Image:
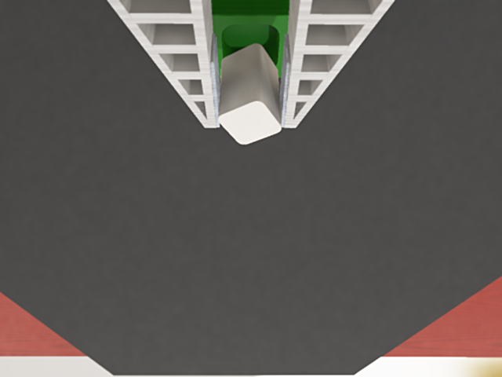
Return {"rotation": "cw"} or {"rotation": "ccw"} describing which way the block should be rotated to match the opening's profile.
{"rotation": "cw"}

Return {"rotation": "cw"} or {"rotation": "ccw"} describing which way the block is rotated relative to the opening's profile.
{"rotation": "ccw"}

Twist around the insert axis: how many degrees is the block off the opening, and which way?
30.2°, counterclockwise

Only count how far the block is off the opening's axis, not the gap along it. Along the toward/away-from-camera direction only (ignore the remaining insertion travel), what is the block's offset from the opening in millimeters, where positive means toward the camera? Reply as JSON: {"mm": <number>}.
{"mm": 8.0}

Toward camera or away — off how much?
8.0 mm toward the camera.

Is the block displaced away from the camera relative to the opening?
No

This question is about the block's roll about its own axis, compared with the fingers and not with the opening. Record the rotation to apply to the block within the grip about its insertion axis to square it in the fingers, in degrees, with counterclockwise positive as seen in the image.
-30.2°

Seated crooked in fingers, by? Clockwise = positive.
-30.2°

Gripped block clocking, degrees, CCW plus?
+30.2°
